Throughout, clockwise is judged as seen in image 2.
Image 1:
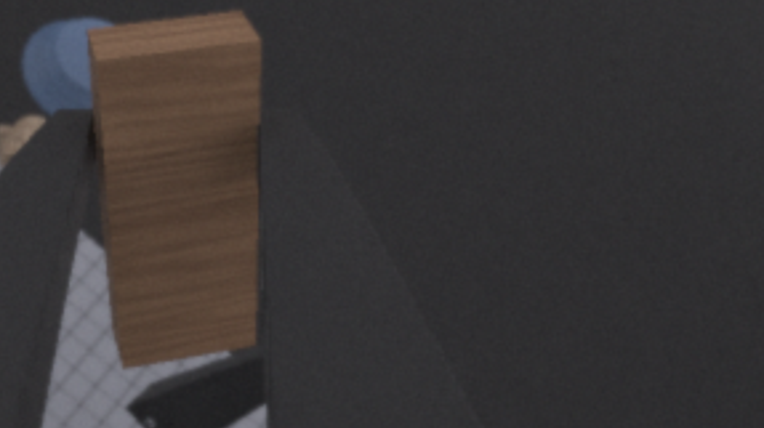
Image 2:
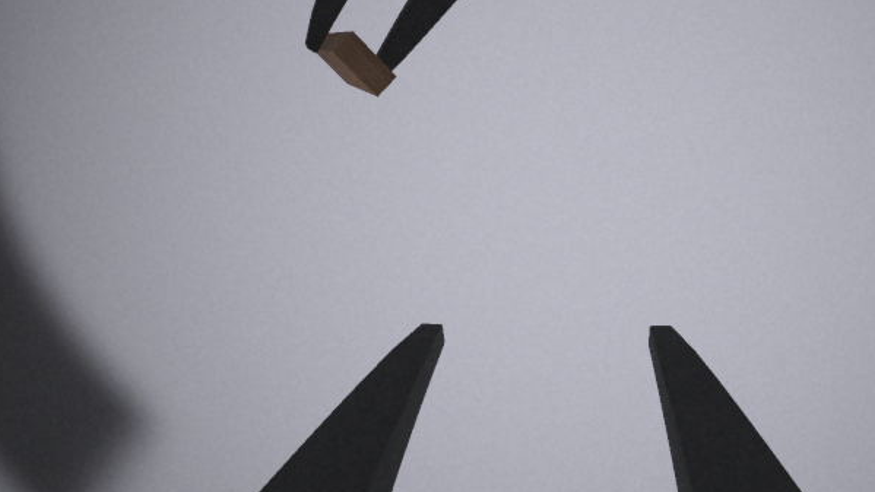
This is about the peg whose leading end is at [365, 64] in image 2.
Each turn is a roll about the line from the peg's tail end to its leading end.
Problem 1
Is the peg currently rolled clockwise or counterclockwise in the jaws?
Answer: clockwise
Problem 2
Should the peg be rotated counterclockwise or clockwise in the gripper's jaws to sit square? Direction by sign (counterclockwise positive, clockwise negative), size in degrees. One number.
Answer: 16
